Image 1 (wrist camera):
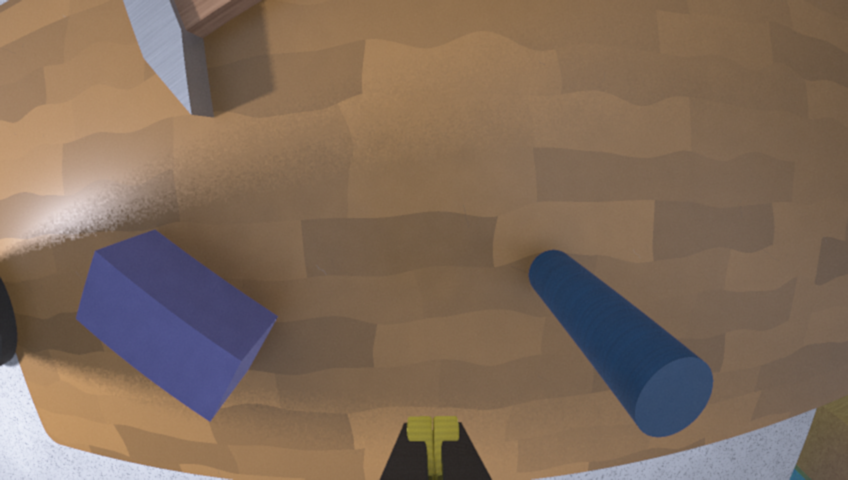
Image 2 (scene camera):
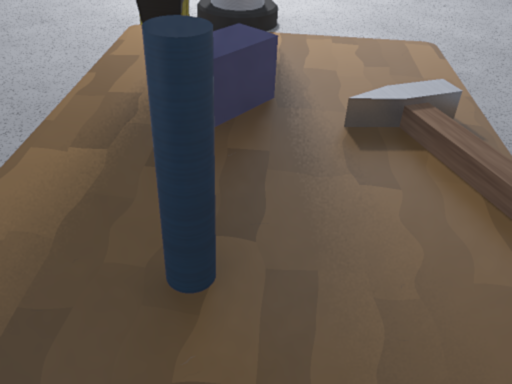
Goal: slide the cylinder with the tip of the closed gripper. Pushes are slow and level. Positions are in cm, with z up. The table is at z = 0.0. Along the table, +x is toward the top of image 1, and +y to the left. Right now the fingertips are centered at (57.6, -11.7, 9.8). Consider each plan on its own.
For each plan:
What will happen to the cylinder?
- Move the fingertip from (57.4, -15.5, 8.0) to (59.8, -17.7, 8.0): It starts to tip over.
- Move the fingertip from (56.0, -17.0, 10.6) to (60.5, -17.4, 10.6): It starts to tip over.
